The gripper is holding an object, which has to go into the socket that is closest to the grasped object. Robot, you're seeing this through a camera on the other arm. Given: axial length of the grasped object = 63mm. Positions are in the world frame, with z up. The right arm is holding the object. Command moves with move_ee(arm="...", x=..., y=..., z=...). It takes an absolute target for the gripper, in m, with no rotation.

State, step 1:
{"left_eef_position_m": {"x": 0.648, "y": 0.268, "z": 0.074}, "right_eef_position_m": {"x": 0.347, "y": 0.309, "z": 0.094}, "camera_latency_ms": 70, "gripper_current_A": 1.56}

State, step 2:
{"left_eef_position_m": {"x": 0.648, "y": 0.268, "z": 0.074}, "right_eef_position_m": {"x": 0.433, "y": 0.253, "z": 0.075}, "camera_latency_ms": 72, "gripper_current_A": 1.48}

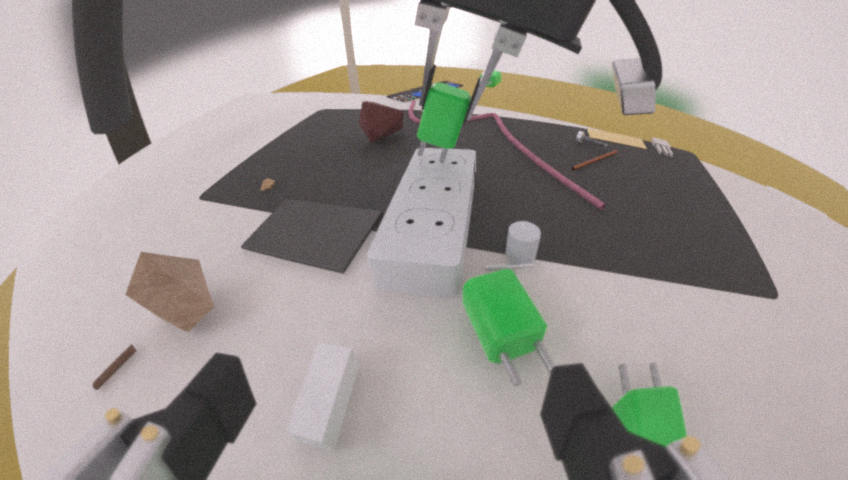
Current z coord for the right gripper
0.075 m
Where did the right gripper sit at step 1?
{"x": 0.347, "y": 0.309, "z": 0.094}
